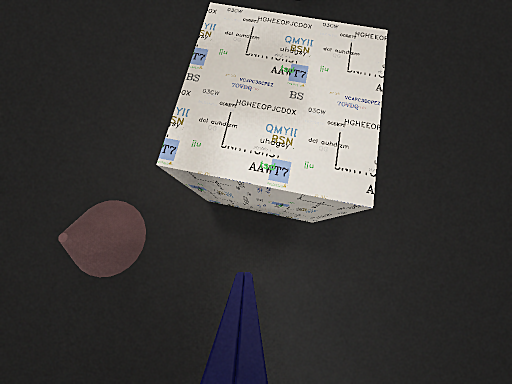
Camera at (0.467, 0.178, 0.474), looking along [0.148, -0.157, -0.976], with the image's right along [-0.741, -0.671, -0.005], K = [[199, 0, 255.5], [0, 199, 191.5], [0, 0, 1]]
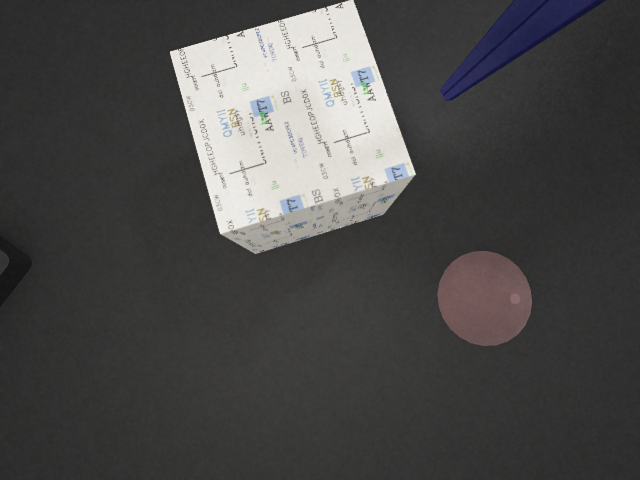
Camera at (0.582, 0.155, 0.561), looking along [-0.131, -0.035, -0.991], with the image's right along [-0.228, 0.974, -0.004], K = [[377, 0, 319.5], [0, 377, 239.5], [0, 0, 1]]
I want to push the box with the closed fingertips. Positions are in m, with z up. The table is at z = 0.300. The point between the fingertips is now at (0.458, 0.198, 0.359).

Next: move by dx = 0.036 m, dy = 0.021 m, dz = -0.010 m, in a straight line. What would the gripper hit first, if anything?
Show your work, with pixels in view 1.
Path of the gripper's tip: (244, 275) to (177, 257)
Height above the table: 0.059 m to 0.049 m
Nothing is in the way.
Answer: Nothing
